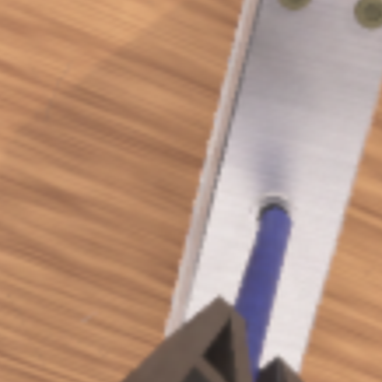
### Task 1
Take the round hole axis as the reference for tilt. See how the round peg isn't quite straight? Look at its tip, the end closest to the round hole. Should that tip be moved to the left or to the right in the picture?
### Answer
Left
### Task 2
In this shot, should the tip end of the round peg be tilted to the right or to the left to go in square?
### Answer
It should be tilted to the left.
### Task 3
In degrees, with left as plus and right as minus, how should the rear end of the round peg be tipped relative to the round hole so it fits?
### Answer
-5.9°
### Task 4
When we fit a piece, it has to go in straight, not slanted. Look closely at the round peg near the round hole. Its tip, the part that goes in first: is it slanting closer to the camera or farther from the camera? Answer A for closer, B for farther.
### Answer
B
